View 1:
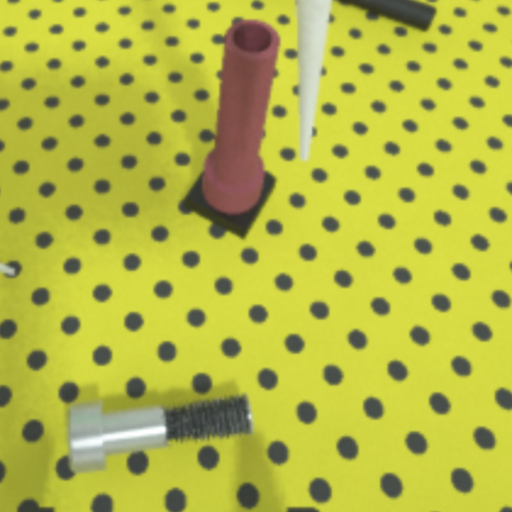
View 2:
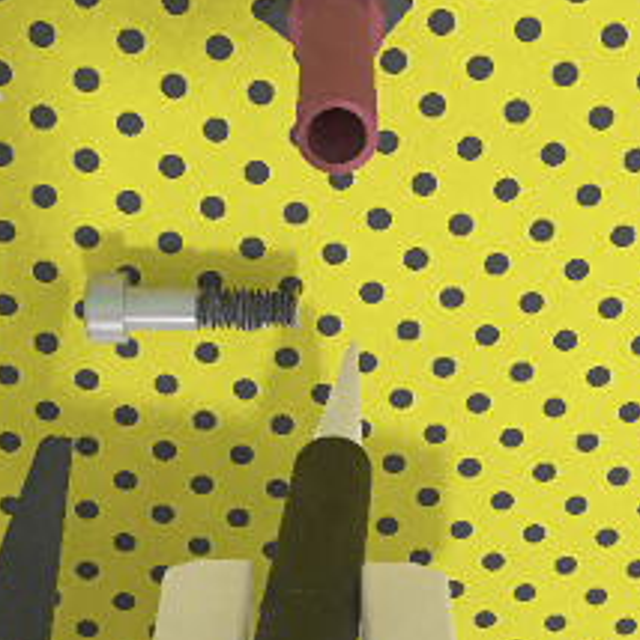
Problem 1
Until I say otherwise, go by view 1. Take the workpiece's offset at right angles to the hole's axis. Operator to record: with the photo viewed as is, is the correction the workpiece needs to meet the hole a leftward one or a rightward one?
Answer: Leftward
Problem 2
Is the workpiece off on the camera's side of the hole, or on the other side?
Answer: the camera's side
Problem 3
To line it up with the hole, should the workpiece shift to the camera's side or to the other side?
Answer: the other side
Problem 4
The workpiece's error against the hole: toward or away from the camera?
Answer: Toward
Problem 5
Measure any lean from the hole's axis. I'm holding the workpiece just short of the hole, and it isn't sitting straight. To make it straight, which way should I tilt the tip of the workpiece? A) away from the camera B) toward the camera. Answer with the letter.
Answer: A
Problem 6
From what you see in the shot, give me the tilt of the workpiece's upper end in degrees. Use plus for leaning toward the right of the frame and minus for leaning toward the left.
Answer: -7°
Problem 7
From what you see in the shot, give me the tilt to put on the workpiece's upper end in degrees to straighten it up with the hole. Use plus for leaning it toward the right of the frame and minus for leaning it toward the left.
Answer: 7°
